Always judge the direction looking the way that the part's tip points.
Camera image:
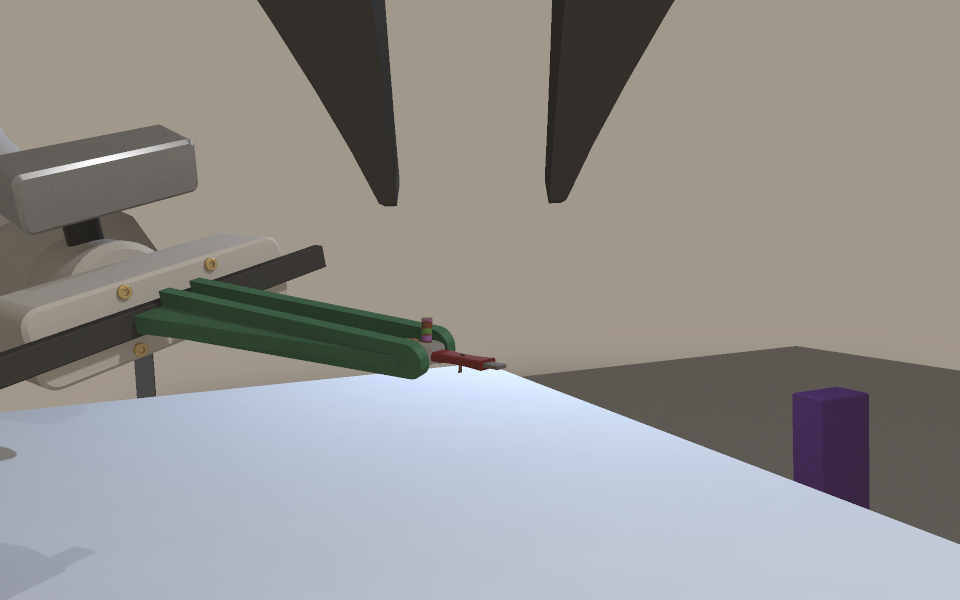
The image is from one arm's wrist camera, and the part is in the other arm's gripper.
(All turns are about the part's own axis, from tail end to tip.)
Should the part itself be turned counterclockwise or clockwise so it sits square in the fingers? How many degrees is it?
14 degrees clockwise
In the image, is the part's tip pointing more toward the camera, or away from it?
Toward
